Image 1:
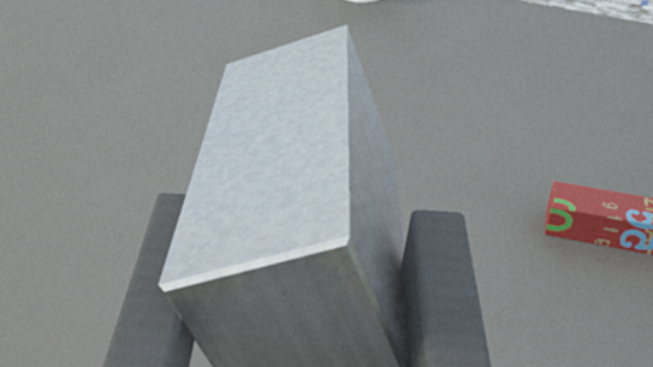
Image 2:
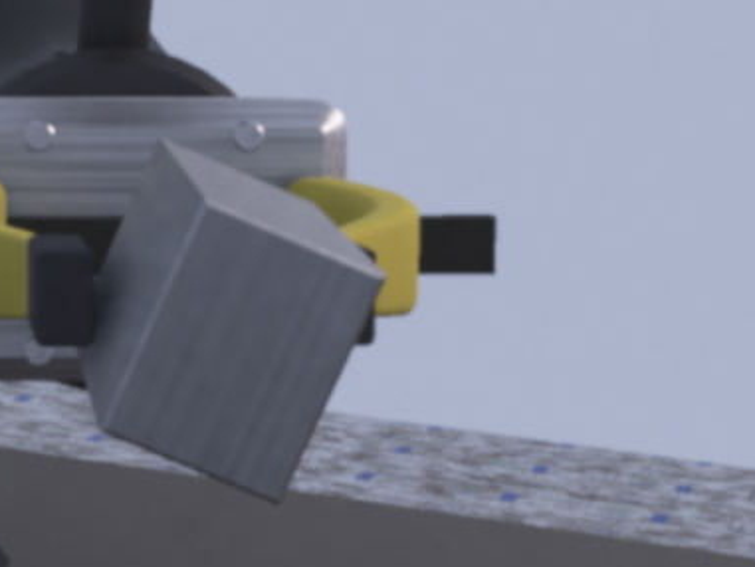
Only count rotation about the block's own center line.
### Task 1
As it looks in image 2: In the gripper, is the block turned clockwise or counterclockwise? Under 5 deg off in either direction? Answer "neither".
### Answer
clockwise
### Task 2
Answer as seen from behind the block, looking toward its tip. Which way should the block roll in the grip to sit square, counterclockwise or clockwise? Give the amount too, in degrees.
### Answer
23 deg clockwise
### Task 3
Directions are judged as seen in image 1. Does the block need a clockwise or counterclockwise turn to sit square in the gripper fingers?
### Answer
clockwise
